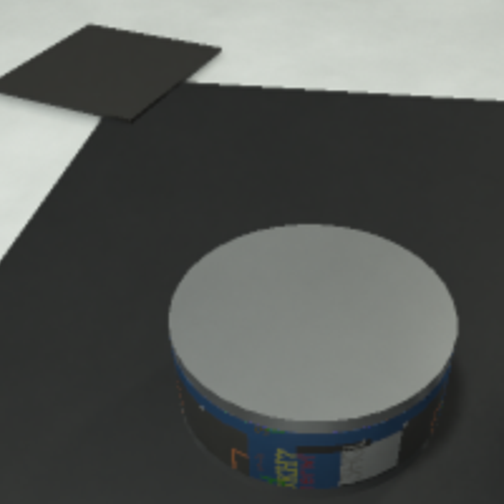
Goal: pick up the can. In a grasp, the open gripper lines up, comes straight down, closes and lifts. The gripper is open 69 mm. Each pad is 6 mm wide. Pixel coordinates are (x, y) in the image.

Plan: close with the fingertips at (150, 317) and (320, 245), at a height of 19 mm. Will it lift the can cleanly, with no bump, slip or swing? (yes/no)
no
